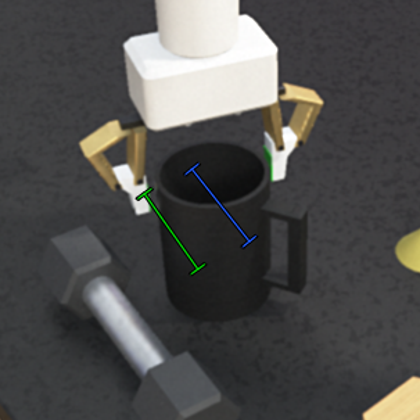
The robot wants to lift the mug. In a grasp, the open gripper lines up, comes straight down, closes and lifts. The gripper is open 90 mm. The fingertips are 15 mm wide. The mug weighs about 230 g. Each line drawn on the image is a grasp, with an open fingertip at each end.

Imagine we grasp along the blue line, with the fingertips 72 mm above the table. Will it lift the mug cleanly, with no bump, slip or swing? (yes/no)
yes
